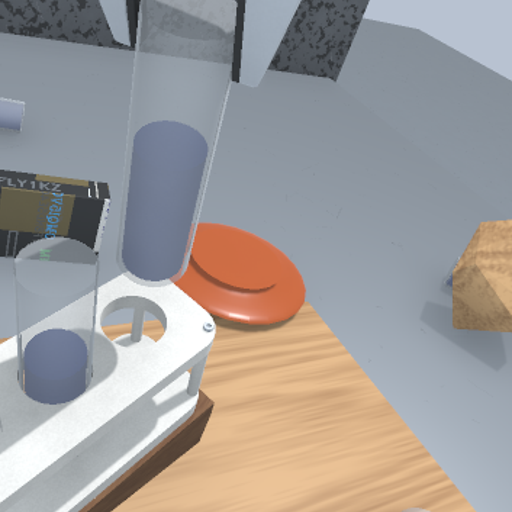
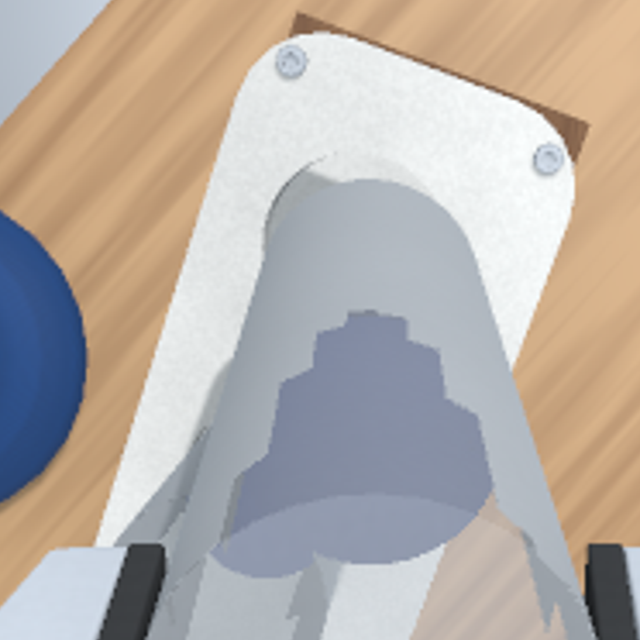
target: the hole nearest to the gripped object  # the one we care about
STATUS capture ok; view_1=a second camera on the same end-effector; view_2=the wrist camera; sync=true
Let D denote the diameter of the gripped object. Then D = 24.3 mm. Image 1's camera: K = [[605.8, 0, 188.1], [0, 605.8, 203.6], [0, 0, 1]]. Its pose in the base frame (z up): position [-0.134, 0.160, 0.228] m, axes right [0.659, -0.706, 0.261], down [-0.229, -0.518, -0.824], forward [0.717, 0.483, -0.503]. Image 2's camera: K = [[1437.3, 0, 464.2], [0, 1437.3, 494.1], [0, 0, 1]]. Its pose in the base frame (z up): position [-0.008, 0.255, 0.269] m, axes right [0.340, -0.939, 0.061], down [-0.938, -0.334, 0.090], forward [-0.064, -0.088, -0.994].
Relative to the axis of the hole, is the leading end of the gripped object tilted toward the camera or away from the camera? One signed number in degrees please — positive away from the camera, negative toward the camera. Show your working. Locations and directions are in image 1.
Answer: If it were straight, the gripped object would be seen about 46° from end-on
It's seen about 38° from end-on
Its tail end leans 46 - 38 = 8° toward the camera, so its leading end points away from the camera
Final answer: 8
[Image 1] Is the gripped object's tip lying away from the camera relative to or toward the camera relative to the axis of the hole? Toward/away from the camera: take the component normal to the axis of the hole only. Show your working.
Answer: Leading end at (152,259), hole at (133,320)
Gap along the axis ≈ 35.8 mm
Pushed straight in, it lands at (141,327)
Its miss has a component of 5.9 px toward the camera
Scale that way ≈ 2.08 px/mm
Offset = 5.9 / 2.08 = 2.8 mm
Final answer: Toward
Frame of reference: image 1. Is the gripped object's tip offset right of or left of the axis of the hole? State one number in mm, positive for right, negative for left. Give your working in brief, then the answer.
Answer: Leading end at (152,259), hole at (133,320)
Gap along the axis ≈ 35.8 mm
Pushed straight in, it lands at (141,327)
Its miss has a component of 9.0 px right
Scale that way ≈ 2.67 px/mm
Offset = 9.0 / 2.67 = 3.4 mm
Final answer: 3.4
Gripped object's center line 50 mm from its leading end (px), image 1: (170,149)
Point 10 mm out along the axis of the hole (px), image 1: (136,303)
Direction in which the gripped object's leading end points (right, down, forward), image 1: [-0.14, 0.68, 0.72]
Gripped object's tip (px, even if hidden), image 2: (370,287)
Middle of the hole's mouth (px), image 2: (355,248)
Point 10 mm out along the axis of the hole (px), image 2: (350,254)
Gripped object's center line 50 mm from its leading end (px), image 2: (371,437)
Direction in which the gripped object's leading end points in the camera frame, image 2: [-0.06, -0.37, 0.93]
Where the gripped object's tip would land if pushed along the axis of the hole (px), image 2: (386,258)
